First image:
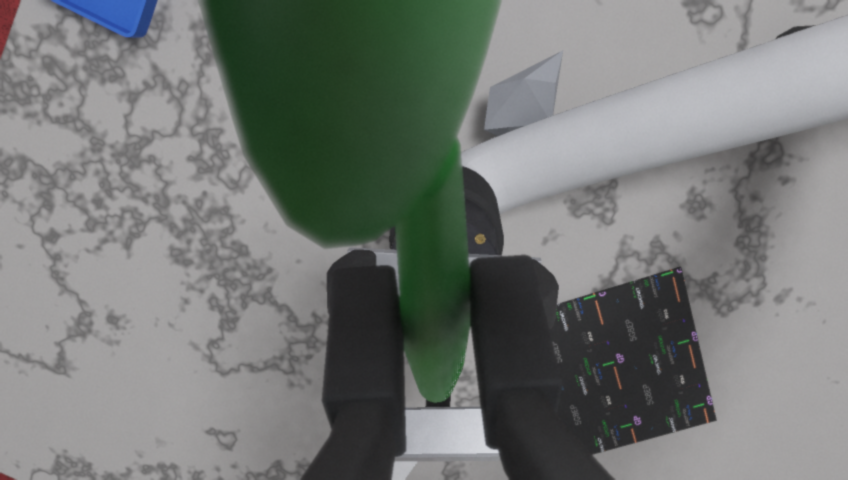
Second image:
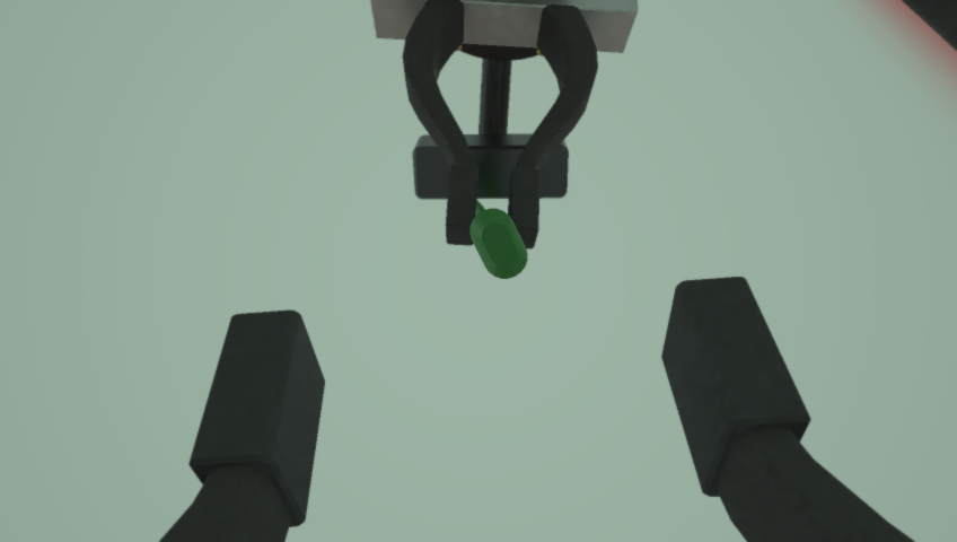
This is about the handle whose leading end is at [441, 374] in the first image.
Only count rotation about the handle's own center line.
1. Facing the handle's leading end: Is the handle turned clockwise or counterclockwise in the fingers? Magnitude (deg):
30° counterclockwise

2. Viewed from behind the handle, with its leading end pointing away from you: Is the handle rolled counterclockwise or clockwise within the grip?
clockwise
